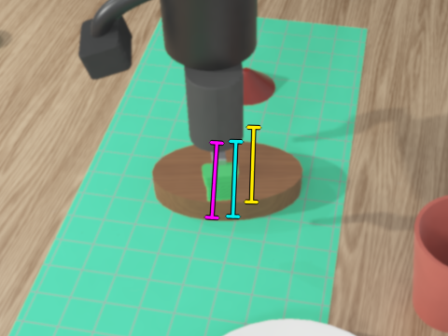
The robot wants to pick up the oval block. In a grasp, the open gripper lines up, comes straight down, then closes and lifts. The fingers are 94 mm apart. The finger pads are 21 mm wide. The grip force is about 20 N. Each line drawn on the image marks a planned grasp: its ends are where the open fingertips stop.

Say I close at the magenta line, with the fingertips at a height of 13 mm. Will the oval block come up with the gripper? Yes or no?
Yes
